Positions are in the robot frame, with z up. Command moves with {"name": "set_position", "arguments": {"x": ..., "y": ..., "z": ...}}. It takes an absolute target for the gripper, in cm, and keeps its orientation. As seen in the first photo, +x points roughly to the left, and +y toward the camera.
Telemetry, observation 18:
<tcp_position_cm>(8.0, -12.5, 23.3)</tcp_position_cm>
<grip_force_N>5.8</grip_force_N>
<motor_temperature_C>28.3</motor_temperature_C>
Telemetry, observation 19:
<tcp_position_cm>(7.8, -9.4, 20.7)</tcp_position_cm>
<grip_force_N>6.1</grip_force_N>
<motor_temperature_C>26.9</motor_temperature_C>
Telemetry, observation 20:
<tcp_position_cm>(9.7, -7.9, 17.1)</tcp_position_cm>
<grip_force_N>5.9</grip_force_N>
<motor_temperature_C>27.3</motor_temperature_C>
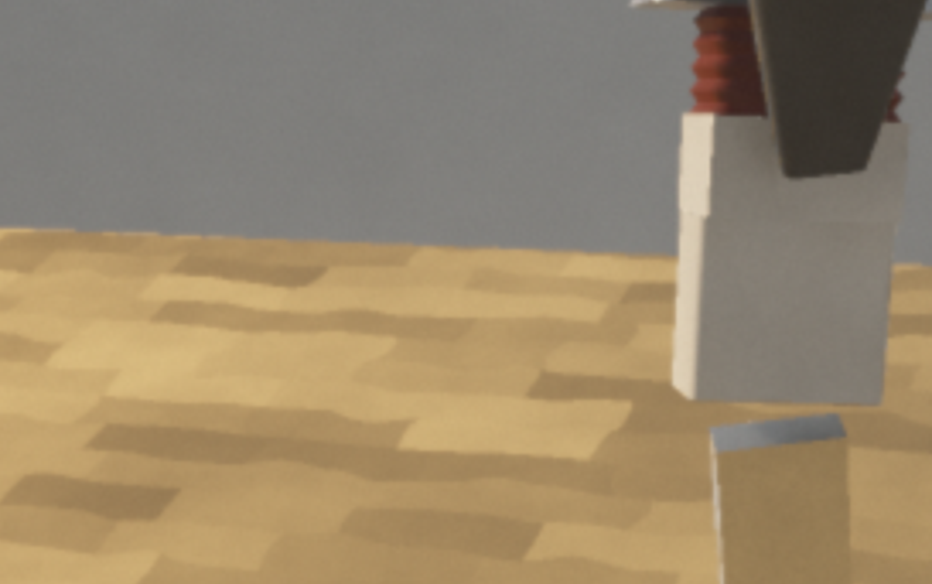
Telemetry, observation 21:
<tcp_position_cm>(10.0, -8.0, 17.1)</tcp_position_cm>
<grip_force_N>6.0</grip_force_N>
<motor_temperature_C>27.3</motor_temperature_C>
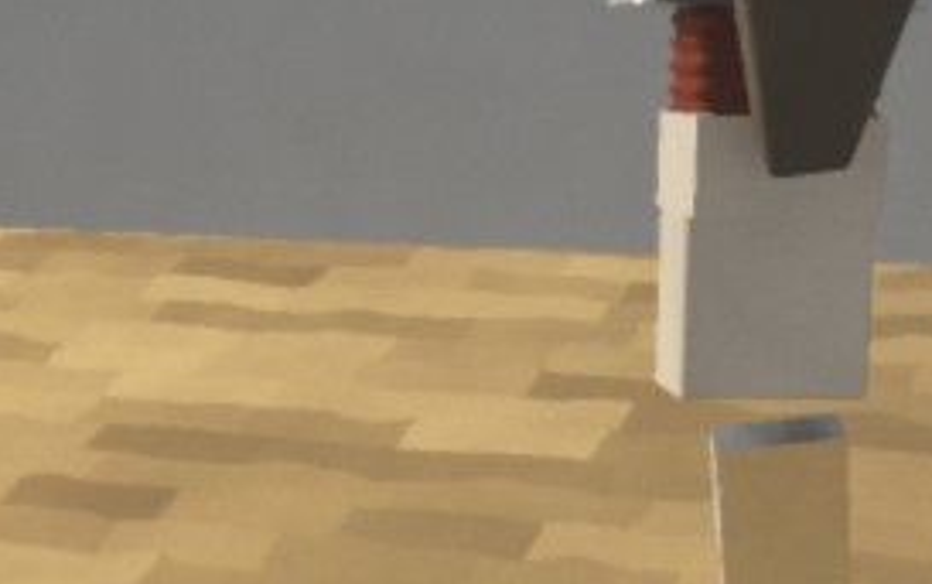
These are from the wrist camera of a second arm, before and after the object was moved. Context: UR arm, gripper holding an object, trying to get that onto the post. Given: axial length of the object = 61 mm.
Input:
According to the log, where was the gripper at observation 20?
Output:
(9.7, -7.9, 17.1)

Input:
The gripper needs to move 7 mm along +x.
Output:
{"name": "set_position", "arguments": {"x": 10.7, "y": -8.0, "z": 17.1}}
